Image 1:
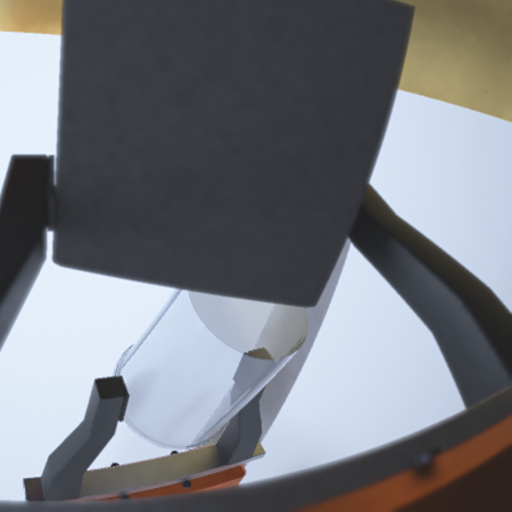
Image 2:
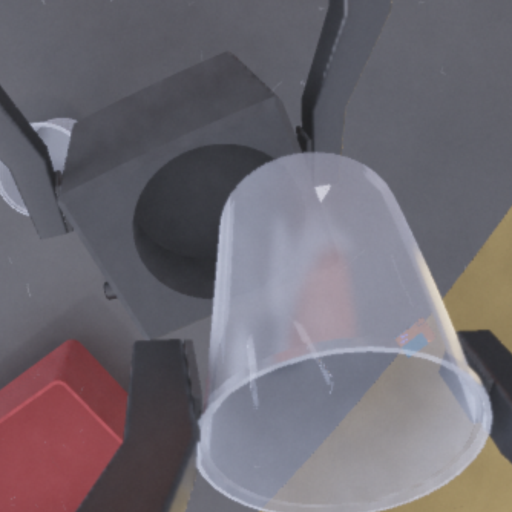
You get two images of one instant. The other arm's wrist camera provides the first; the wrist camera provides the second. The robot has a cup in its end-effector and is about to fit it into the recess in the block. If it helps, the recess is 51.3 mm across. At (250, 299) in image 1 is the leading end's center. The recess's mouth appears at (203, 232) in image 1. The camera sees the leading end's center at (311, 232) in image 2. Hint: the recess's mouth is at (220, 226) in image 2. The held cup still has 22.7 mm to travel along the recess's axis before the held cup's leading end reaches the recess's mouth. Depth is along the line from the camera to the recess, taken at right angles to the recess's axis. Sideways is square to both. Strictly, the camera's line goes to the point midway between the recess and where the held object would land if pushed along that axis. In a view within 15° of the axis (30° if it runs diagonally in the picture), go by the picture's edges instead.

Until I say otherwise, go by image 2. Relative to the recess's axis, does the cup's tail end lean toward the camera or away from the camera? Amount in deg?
Away, 4°
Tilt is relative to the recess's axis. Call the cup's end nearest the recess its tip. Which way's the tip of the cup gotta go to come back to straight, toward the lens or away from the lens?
Away
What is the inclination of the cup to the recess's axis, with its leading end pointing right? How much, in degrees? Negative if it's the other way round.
12
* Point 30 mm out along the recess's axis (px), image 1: (183, 304)
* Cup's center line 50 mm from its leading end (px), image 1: (188, 374)
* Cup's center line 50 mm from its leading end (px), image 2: (335, 384)
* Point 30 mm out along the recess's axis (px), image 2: (239, 280)
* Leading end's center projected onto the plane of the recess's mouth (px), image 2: (288, 196)
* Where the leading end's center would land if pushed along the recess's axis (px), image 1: (271, 244)
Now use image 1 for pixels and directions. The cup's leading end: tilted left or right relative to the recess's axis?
Right
